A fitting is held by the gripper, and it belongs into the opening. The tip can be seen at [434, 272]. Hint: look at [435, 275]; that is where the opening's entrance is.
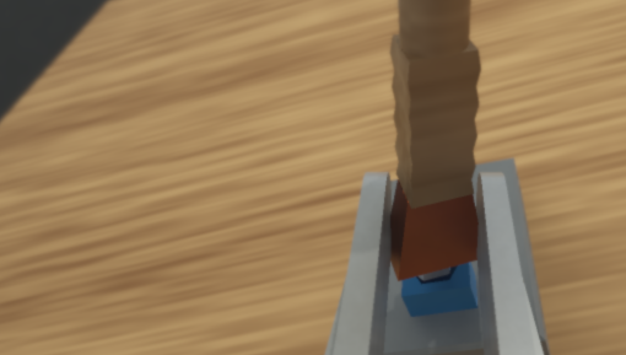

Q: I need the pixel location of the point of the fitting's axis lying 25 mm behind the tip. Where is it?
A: [434, 176]

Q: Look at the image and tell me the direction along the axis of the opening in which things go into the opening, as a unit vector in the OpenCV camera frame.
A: [0.28, 0.76, 0.58]

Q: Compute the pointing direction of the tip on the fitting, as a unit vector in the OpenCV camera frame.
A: [0.03, 0.80, 0.60]

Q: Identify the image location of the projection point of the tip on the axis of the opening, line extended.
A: [434, 272]

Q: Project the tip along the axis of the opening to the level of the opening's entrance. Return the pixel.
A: [435, 275]

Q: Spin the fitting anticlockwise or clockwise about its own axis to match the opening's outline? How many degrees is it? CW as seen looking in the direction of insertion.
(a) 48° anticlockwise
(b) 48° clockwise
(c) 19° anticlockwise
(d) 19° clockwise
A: d

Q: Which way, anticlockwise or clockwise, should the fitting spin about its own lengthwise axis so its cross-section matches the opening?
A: Clockwise

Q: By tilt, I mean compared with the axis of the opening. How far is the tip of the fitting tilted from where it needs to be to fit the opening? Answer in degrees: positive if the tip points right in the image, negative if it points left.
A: -14°

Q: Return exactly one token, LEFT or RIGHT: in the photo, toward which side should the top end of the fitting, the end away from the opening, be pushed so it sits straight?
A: LEFT
